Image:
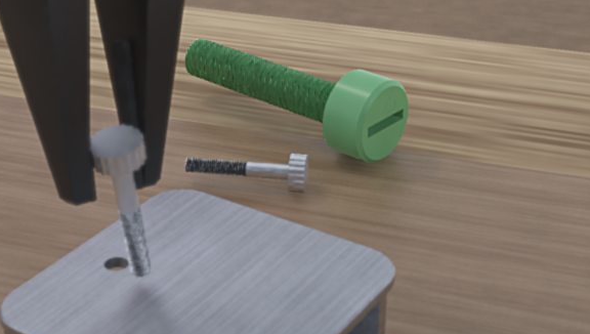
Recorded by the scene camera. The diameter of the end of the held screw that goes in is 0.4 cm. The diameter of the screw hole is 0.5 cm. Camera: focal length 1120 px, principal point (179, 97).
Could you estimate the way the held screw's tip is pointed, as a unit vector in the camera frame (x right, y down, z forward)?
[0.13, 0.81, 0.57]
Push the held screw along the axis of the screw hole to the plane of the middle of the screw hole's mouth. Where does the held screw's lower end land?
(142, 282)
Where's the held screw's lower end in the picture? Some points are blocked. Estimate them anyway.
(141, 271)
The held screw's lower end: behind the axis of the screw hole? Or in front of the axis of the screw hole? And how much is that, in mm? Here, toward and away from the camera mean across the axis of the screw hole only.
In front, 7.1 mm
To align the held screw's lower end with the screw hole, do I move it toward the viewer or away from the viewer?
Away
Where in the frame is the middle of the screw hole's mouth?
(116, 263)
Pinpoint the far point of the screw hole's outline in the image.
(116, 257)
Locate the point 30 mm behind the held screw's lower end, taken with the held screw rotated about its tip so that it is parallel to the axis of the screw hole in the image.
(133, 128)
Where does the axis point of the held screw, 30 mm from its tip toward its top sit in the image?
(116, 145)
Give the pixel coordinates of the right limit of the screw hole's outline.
(129, 263)
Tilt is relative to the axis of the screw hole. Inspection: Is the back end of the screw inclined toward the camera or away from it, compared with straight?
The back end is inclined 10° toward the camera.
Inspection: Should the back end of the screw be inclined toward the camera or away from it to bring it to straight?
The back end should be inclined 10° away from the camera.
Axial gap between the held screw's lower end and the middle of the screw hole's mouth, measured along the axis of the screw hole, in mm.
2.6 mm
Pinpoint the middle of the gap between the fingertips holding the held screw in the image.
(111, 193)
